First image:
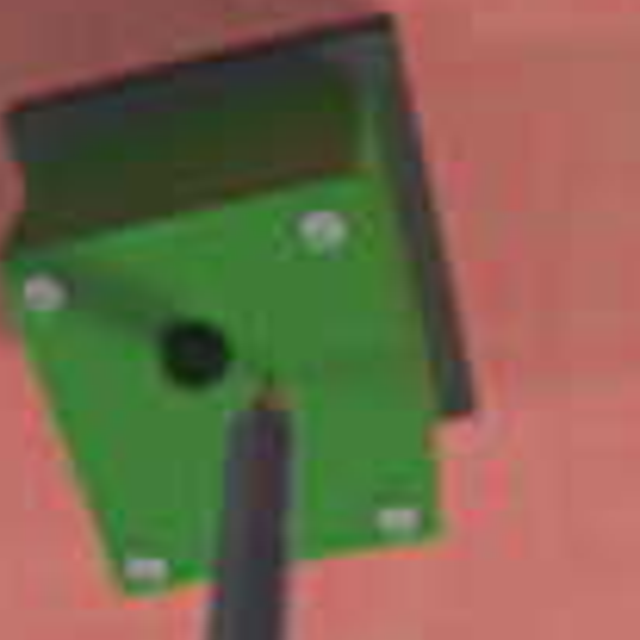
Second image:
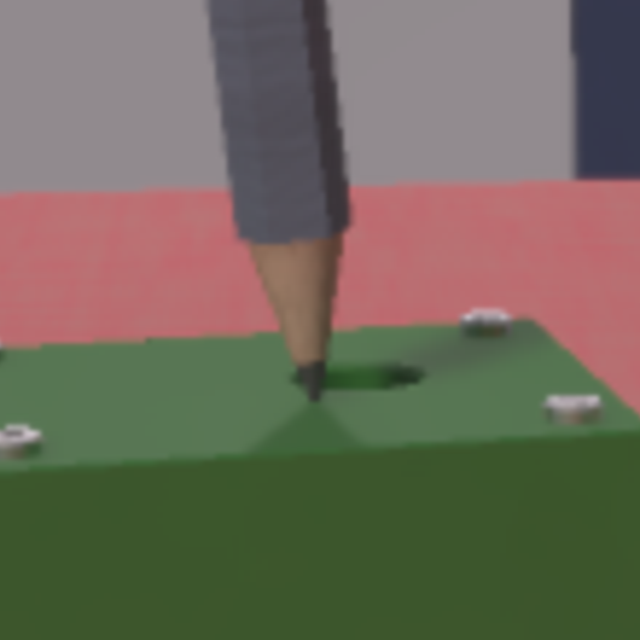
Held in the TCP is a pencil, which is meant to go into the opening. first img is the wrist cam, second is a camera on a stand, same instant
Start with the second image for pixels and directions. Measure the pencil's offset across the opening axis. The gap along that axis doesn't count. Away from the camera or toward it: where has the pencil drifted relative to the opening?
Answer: Toward it

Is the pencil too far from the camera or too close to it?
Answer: Too close to the camera, by 9.6 mm.

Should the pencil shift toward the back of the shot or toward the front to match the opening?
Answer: Toward the back

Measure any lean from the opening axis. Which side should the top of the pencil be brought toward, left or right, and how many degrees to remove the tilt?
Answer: Right, 5°

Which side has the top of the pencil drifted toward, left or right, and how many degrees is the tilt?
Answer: Left, 5°

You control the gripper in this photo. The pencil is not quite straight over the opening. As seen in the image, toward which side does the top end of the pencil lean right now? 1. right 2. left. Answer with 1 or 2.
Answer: 2

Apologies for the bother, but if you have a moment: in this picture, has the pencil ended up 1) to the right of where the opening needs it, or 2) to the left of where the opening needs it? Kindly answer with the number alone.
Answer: 2
